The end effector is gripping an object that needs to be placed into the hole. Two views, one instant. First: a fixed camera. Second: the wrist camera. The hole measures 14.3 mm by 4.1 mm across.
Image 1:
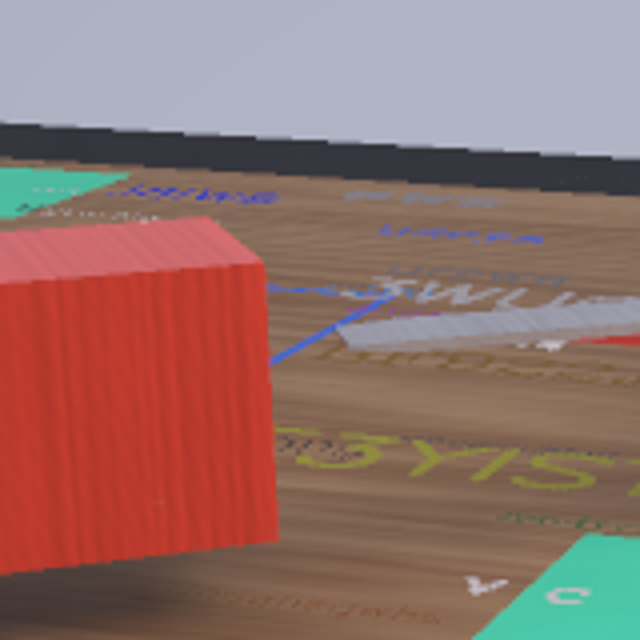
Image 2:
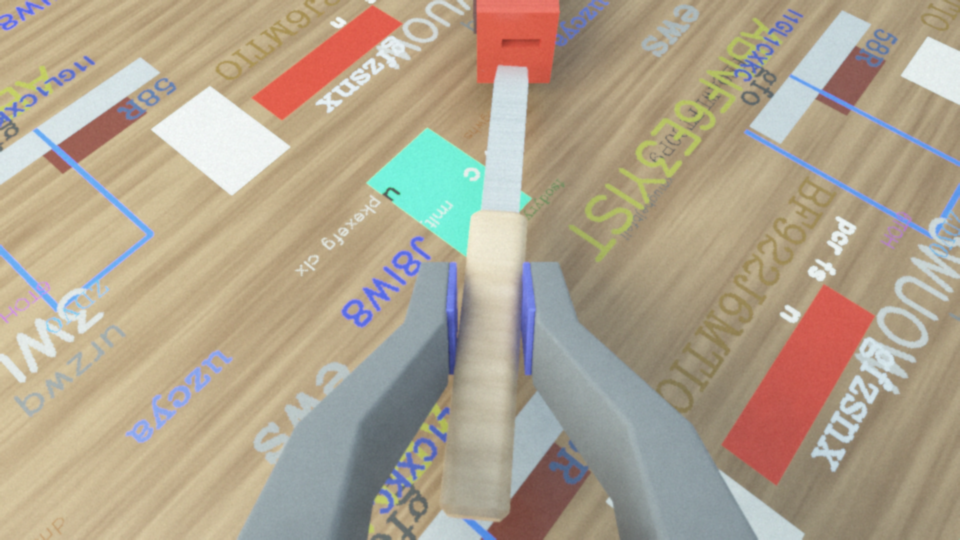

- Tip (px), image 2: [512, 67]
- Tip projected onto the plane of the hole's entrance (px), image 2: [511, 42]

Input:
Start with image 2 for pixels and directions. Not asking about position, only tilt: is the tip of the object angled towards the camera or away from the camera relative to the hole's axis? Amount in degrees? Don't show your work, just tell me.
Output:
1° away

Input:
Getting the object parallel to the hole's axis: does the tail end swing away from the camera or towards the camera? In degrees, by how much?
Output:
1° away

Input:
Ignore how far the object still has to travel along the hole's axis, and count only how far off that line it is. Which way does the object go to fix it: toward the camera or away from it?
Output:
Away from the camera, 0.7 mm.

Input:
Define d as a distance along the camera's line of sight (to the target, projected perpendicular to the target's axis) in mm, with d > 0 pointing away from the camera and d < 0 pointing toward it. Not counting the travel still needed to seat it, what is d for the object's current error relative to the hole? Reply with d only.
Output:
-0.7
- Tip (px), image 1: [342, 339]
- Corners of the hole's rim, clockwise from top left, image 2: [501, 38], [541, 38], [540, 47], [501, 47]
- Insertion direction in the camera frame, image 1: [-0.93, 0.13, -0.35]
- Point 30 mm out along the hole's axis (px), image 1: [471, 324]
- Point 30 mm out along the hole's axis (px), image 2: [523, 106]

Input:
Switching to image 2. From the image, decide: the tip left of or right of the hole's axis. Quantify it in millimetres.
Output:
3.4 mm left

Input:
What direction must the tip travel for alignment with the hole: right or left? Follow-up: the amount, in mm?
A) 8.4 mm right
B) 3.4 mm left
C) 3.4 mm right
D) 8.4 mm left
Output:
C
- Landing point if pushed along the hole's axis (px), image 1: [243, 349]
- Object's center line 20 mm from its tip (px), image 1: [500, 327]
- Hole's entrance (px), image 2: [521, 43]
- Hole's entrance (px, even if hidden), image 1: [237, 345]

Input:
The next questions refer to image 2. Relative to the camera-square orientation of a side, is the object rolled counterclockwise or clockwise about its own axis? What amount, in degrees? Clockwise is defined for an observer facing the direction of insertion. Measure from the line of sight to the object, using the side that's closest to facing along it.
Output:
1° counterclockwise

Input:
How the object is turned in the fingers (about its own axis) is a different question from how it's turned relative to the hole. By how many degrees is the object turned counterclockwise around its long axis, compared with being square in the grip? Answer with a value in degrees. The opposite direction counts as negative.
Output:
0

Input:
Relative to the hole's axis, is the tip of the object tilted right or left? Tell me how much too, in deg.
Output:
5° right
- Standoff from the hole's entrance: 12.3 mm

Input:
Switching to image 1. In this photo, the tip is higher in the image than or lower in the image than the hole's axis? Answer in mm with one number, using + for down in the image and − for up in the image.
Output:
0.4
